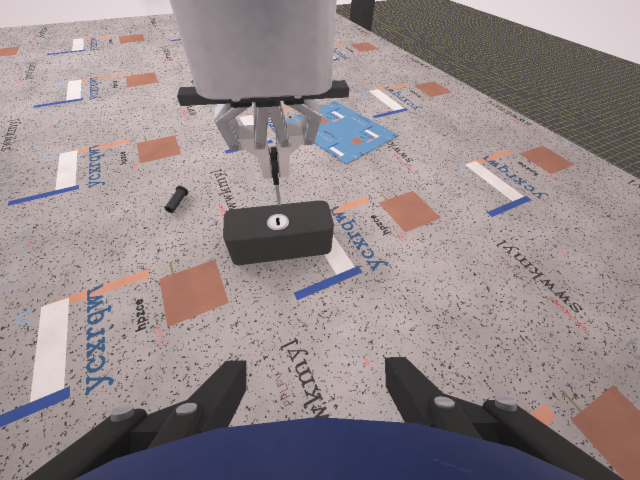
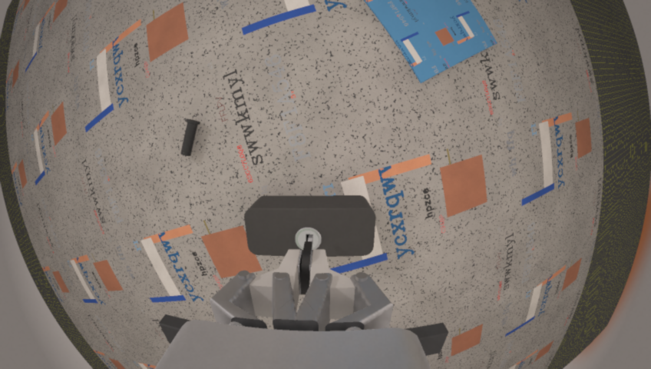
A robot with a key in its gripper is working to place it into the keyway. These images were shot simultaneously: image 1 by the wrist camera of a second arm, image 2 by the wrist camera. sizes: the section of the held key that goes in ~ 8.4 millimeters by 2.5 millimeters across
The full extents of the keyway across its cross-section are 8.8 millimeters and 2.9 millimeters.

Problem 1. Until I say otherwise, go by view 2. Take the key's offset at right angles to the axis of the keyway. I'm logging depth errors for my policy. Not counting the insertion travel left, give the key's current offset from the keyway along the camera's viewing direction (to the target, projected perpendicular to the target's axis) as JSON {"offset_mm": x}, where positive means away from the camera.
{"offset_mm": -8.5}

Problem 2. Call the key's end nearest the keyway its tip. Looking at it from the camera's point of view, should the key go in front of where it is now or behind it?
behind

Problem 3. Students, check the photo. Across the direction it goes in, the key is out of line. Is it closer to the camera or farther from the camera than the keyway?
Closer

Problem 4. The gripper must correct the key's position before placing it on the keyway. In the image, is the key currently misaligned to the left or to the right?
To the right

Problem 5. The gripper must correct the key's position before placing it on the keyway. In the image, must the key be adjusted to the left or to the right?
To the left
